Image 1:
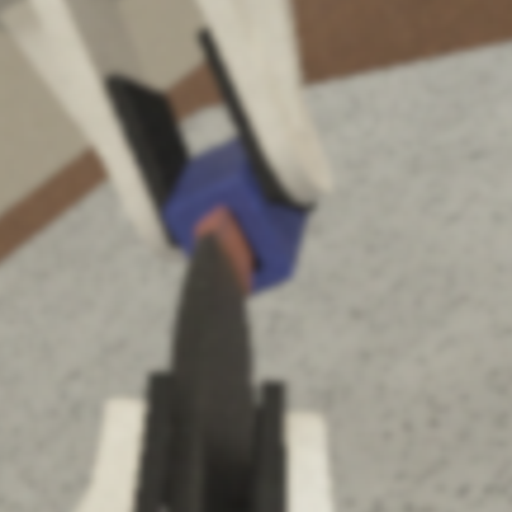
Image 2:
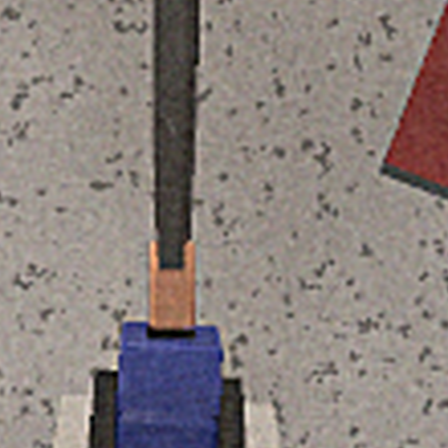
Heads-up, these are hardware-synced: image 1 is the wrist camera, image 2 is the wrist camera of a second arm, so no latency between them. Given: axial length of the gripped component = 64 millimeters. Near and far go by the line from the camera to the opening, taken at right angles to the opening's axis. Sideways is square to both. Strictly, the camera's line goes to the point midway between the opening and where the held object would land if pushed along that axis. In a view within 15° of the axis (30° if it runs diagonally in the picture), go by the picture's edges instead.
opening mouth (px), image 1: [228, 246]
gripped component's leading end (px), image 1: [221, 239]
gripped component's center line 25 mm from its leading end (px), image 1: [215, 346]
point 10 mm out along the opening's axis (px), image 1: [216, 276]
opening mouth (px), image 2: [171, 333]
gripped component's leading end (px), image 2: [172, 328]
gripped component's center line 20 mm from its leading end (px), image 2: [175, 140]
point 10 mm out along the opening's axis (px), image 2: [177, 240]
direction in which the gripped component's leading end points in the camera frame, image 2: [-0.01, 1.00, -0.02]
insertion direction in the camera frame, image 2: [-0.06, 0.99, 0.13]
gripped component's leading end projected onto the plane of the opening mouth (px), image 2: [171, 335]
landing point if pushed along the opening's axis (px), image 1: [222, 236]
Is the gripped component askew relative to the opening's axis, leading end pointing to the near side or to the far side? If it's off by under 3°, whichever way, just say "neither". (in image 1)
near side
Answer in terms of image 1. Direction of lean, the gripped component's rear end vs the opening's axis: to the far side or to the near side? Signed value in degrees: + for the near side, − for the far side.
-4
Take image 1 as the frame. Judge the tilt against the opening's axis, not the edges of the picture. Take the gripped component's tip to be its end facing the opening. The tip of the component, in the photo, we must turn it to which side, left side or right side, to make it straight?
right
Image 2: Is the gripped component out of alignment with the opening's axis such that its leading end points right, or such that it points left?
right
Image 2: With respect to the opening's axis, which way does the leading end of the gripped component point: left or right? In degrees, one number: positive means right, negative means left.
3
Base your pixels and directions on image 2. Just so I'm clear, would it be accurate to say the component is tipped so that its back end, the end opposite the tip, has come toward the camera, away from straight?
No
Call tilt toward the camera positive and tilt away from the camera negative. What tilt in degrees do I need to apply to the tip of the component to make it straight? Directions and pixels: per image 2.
-9°
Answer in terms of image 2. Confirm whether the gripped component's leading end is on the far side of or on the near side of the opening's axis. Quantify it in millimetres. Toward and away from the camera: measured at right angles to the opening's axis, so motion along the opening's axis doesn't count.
1.4 mm to the near side
